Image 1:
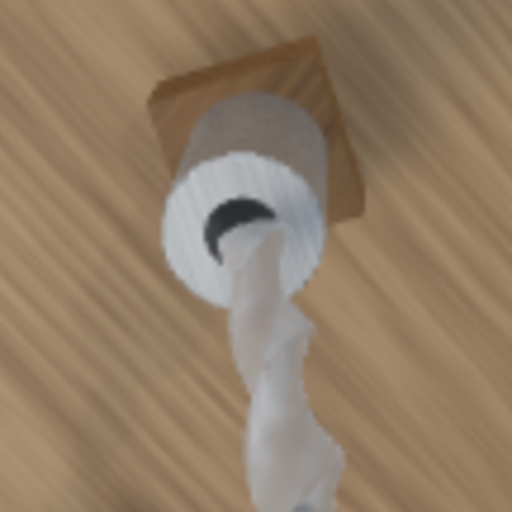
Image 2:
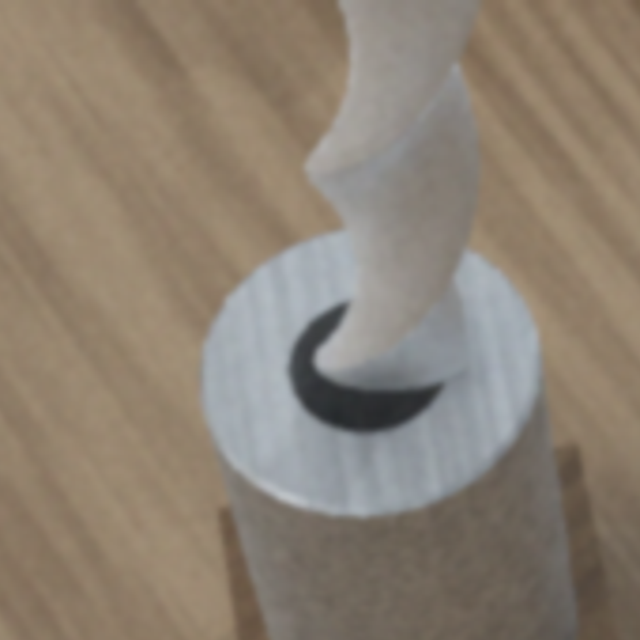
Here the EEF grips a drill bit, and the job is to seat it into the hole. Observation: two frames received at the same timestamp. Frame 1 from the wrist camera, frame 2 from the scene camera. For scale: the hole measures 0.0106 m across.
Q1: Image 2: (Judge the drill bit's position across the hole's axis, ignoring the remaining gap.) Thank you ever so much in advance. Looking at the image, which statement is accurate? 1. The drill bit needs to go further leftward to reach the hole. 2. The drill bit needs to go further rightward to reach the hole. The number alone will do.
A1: 1
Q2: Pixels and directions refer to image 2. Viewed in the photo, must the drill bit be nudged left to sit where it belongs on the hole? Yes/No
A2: Yes
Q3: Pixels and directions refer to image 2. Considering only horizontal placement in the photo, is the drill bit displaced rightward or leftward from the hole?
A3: It's displaced rightward.
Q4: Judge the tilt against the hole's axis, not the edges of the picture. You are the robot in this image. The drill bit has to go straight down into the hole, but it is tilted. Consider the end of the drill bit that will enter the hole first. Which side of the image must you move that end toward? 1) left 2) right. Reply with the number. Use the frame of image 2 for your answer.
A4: 2
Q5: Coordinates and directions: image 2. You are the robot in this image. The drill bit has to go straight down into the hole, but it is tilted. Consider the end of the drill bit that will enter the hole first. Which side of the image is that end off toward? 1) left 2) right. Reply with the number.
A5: 1
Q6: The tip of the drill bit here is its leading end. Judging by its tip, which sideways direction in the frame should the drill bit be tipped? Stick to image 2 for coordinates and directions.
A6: Right
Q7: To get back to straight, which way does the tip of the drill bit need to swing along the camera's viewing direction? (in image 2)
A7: Toward the camera
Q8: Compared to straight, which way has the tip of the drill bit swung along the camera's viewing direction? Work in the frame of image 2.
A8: Away from the camera
